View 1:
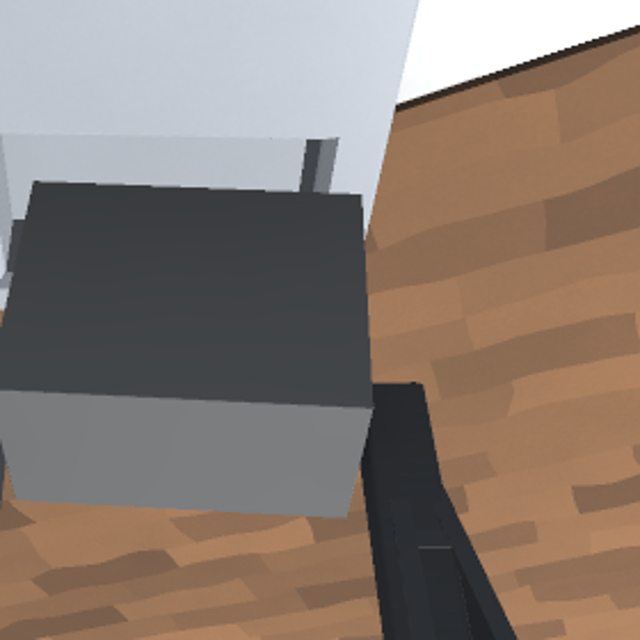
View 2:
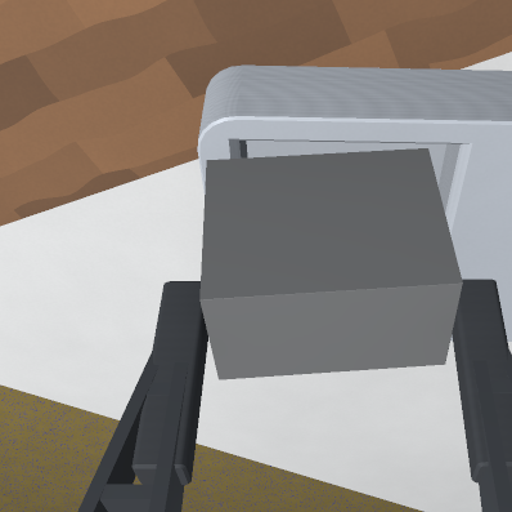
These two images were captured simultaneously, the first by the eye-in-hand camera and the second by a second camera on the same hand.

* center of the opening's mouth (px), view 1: (153,218)
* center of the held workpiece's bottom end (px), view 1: (196,252)
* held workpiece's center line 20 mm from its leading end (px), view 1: (187,354)
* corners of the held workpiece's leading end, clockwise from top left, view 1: (33,180), (362,193), (340,316), (52,303)
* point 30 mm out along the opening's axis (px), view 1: (150,370)
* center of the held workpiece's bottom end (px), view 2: (319,199)
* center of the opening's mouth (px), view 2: (347,194)
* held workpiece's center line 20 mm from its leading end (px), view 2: (325,266)
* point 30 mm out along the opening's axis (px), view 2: (350,297)
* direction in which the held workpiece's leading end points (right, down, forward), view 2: [-0.08, -0.78, 0.62]
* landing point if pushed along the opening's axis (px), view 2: (319,185)
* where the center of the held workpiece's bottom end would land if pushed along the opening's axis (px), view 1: (195,232)
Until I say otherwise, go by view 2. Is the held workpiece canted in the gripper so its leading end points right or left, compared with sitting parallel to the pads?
left
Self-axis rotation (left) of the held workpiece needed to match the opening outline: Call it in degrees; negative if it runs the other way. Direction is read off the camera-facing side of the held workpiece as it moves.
-2
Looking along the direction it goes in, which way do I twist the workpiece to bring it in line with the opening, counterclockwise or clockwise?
Twist it 2° clockwise.
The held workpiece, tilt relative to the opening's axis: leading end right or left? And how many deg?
4 degrees left
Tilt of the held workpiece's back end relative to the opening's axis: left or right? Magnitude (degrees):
4 degrees right
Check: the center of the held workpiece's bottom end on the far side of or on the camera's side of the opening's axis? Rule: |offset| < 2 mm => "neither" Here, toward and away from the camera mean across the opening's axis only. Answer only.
camera's side
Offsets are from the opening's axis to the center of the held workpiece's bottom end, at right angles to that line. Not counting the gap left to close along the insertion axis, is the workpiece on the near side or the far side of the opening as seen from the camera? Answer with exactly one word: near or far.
near
